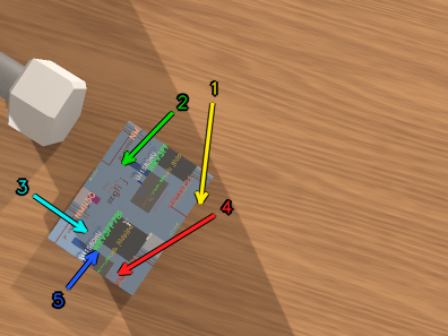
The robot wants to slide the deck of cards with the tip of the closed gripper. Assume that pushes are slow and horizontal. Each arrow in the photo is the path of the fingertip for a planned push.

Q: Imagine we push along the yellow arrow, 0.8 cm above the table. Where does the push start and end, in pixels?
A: From (212, 103) to (200, 202)

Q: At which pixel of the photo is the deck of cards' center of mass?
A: (130, 210)

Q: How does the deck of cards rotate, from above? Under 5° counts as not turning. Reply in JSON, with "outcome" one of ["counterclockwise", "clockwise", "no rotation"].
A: {"outcome": "clockwise"}
